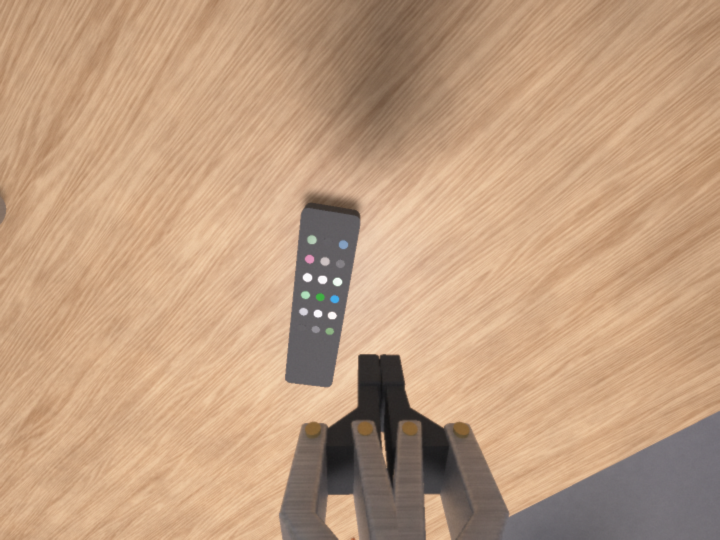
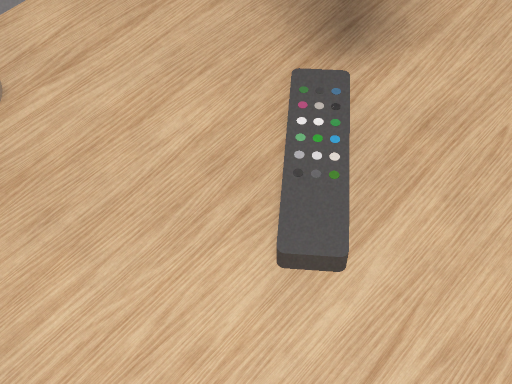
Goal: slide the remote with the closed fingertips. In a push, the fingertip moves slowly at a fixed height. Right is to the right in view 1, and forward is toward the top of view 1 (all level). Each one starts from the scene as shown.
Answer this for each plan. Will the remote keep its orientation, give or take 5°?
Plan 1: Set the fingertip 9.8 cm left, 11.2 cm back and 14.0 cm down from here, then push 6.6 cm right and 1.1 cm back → No.
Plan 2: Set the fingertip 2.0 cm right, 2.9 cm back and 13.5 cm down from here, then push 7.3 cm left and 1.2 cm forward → No.
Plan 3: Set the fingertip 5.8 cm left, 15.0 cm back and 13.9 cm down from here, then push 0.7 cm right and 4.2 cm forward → Yes.
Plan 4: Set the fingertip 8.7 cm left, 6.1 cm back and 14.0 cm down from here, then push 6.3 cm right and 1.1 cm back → No.
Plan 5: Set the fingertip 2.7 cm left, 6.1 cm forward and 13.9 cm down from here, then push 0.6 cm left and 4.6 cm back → Yes.
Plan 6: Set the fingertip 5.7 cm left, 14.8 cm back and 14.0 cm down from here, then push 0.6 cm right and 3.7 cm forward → Yes.
